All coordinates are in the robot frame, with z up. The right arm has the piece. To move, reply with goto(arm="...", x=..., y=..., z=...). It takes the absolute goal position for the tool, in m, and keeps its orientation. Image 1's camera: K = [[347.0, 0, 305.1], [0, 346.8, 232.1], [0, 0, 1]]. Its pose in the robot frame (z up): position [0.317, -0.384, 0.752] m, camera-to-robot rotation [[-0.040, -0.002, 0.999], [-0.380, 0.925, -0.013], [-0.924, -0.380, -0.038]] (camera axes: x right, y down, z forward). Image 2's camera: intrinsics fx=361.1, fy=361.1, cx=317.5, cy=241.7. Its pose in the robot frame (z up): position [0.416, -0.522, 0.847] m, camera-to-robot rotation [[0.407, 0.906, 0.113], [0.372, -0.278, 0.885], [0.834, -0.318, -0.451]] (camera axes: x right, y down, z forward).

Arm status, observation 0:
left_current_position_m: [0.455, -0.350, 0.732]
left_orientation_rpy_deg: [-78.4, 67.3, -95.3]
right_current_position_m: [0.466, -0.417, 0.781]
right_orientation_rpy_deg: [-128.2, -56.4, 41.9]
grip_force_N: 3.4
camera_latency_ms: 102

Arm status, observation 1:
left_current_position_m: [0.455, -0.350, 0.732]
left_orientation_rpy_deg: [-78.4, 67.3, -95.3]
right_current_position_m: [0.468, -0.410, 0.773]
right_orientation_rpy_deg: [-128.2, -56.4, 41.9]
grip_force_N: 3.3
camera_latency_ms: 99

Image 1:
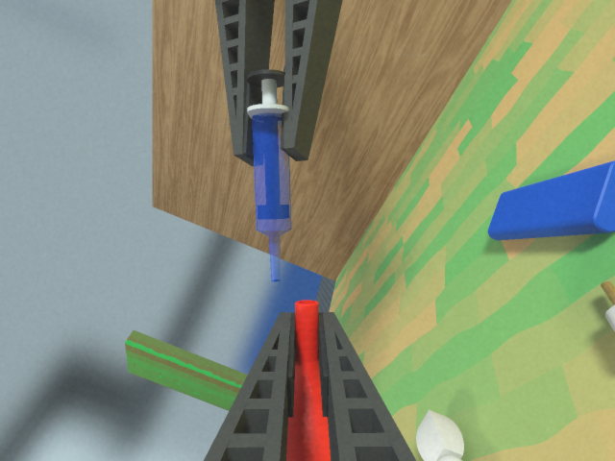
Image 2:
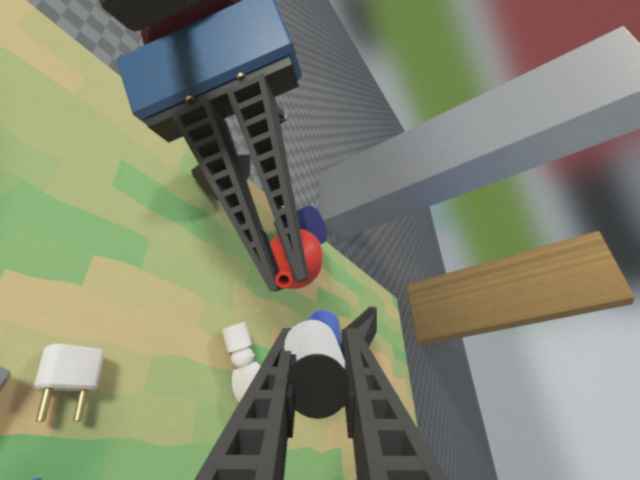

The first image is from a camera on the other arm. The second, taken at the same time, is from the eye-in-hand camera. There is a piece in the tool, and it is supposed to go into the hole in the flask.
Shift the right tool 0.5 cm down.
goto(arm="right", x=0.468, y=-0.410, z=0.768)
